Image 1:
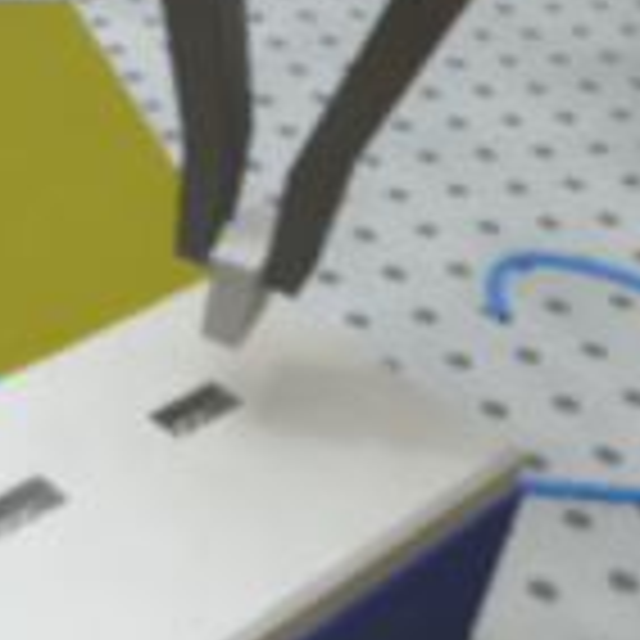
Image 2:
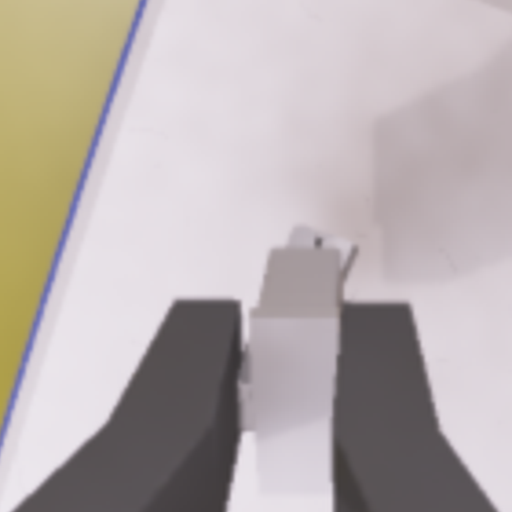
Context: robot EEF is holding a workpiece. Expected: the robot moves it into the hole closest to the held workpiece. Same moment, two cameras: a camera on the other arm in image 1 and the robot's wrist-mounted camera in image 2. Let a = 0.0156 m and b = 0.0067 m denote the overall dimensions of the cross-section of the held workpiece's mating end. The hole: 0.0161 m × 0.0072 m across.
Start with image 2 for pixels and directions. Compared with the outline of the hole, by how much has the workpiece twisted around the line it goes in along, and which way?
Anticlockwise, 21°.
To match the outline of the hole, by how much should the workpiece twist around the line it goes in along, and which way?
Clockwise, 21°.
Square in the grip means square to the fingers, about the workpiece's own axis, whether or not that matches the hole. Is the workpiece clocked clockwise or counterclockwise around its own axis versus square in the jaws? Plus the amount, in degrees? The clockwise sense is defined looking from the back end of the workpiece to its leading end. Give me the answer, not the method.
1° counterclockwise
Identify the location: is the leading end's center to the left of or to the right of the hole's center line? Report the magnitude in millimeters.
1 mm right
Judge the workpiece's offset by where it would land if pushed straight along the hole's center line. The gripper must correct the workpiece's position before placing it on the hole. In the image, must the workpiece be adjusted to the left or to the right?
To the left
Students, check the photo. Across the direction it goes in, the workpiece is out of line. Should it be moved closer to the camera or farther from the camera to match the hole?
Farther
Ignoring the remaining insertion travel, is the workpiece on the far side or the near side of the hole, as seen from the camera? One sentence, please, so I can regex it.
It is on the near side.
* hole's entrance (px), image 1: [195, 409]
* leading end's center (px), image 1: [234, 319]
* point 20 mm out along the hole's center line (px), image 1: [215, 312]
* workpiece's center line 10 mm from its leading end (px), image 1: [245, 268]
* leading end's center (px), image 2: [308, 322]
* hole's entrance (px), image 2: [301, 299]
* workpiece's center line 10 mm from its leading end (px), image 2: [301, 374]
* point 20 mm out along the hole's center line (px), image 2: [287, 393]
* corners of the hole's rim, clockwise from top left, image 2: [295, 221], [360, 245], [308, 372], [244, 350]
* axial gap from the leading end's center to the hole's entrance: 16 mm
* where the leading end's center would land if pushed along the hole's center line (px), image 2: [317, 252]
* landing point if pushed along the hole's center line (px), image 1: [217, 395]
